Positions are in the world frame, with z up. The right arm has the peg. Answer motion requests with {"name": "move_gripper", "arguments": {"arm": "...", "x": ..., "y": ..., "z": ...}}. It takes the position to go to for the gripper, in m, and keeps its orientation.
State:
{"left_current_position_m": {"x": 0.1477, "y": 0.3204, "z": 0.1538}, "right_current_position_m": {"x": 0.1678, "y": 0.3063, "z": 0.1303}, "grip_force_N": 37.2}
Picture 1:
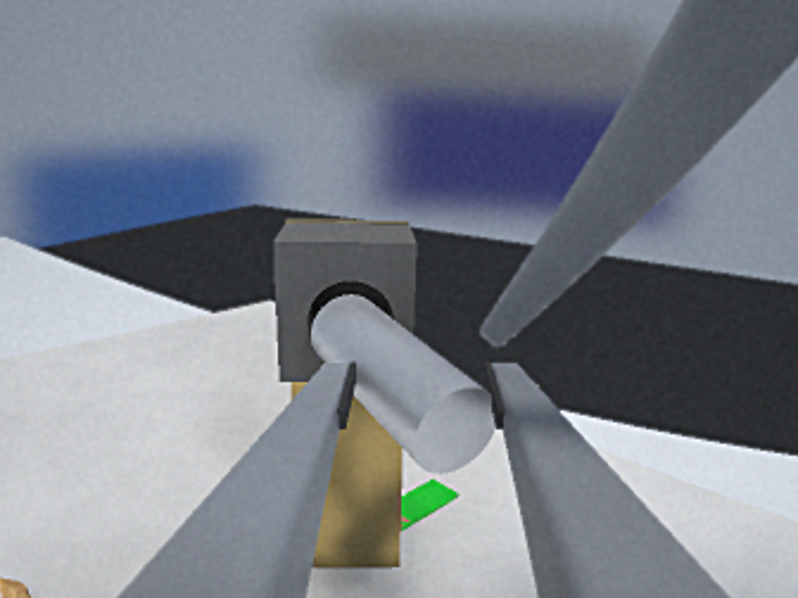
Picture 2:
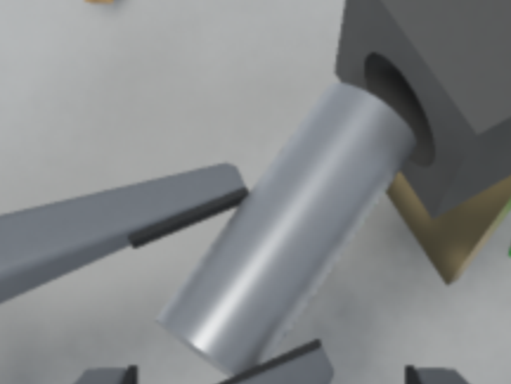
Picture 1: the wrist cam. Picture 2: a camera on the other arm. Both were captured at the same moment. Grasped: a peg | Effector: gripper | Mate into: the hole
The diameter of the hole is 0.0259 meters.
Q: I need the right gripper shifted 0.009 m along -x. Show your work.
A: Now at {"x": 0.1678, "y": 0.3063, "z": 0.1303}
Move by {"x": -0.0090, "y": 0.0000, "z": 0.0000}
x: 0.1678 - 0.0090 = 0.1588
y: 0.3063 + 0.0000 = 0.3063
z: 0.1303 + 0.0000 = 0.1303
So: {"name": "move_gripper", "arguments": {"arm": "right", "x": 0.1588, "y": 0.3063, "z": 0.1303}}
